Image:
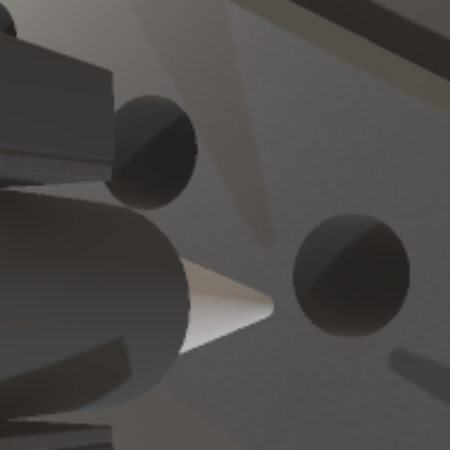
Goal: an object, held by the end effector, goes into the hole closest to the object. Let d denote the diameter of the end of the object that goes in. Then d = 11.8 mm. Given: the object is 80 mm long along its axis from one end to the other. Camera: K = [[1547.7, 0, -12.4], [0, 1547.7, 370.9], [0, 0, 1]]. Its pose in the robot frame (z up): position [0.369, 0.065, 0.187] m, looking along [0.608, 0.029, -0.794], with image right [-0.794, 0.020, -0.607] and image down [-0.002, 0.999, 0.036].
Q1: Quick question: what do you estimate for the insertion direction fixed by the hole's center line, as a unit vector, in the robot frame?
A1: [0.00, 0.00, -1.00]
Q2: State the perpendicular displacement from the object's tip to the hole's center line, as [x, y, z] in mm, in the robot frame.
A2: [-5.5, -2.9, 0.0]
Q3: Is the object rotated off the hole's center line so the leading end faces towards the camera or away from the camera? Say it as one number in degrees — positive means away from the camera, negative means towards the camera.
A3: +7
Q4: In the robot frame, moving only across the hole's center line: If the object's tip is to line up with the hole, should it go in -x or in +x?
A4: -x
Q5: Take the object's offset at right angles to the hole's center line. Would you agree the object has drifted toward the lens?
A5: No
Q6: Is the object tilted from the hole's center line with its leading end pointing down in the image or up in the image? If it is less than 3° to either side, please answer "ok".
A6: ok
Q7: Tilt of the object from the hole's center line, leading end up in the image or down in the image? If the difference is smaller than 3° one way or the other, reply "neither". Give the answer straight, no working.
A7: neither
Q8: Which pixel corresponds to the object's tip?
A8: (262, 306)
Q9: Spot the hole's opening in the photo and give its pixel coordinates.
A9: (350, 275)
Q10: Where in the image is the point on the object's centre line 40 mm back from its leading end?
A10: (74, 305)
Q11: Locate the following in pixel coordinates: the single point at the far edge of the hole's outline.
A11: (292, 275)
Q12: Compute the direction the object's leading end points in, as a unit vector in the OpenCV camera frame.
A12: [0.51, -0.03, 0.86]
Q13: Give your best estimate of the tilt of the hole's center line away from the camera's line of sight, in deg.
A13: 24°
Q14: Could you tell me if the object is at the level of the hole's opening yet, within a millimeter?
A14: no
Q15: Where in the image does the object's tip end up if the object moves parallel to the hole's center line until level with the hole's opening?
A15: (299, 306)
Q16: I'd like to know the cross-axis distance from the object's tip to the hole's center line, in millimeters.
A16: 6 mm
